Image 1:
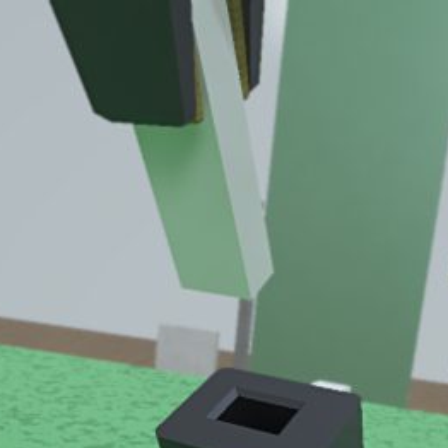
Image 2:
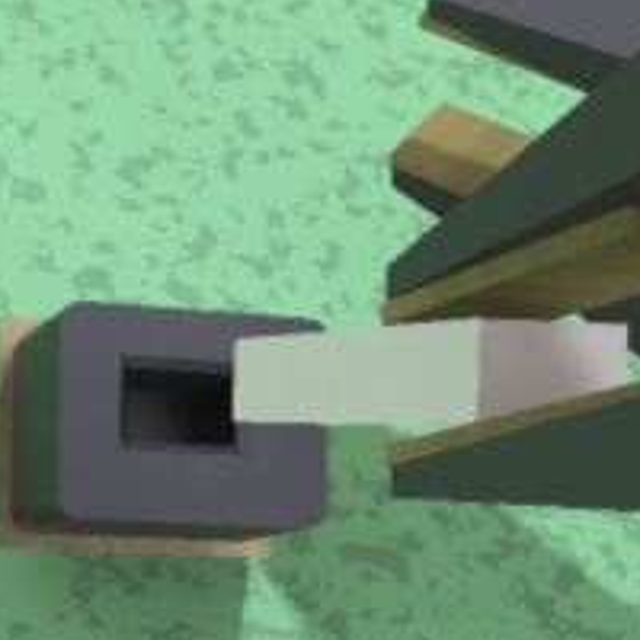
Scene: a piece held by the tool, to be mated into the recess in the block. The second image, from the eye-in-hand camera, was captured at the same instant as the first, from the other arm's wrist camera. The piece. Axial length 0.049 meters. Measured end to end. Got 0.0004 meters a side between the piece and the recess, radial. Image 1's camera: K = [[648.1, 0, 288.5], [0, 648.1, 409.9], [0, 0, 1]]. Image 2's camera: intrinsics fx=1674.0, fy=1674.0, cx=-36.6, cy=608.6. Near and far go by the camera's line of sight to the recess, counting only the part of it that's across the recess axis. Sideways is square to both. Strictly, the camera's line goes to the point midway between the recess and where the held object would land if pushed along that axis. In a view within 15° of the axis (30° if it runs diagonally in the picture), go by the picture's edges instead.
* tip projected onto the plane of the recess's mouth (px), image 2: [187, 423]
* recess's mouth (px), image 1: [255, 409]
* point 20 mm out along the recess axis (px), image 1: [243, 334]
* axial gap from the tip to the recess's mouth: 34 mm
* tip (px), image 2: [294, 382]
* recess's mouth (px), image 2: [186, 405]
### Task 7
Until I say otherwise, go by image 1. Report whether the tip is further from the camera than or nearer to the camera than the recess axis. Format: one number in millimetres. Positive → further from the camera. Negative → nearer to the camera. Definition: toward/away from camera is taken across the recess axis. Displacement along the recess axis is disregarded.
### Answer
-2
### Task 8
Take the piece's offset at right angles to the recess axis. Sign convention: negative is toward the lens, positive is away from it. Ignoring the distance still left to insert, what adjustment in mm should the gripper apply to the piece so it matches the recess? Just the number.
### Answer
2
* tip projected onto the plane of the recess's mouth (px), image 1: [251, 416]
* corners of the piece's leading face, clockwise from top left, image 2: [235, 339], [354, 344], [351, 424], [232, 421]
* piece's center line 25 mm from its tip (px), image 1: [198, 157]
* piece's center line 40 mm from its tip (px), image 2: [492, 376]
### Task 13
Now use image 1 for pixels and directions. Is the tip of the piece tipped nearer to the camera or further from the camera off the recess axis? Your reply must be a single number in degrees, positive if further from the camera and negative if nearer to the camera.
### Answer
9
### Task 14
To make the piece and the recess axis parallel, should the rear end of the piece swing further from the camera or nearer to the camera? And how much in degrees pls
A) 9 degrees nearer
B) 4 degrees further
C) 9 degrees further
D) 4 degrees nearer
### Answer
C
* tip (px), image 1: [227, 280]
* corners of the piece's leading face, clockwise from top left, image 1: [205, 262], [273, 272], [251, 300], [181, 288]
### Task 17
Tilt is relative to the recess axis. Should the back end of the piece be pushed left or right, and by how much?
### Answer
Right, 3°
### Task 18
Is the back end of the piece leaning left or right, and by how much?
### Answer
Left, 3°
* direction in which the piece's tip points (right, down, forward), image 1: [0.13, 0.70, 0.70]
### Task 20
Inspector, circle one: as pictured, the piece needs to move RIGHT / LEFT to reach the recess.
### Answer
Right
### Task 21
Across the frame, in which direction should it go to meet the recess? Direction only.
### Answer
right
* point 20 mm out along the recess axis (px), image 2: [246, 380]
